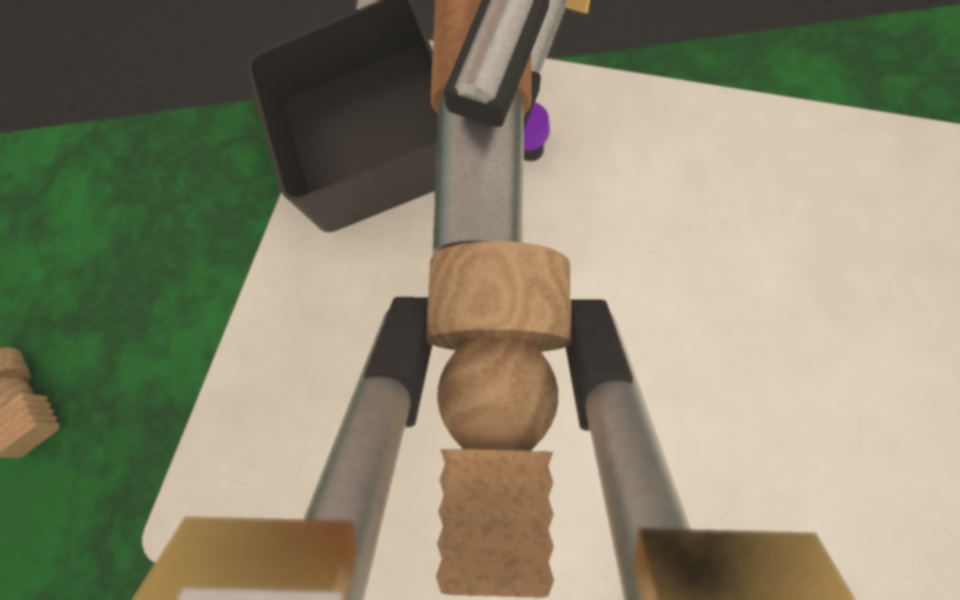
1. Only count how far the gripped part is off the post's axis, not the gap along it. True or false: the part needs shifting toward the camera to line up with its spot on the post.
False
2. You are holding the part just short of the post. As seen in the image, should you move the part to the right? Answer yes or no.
No
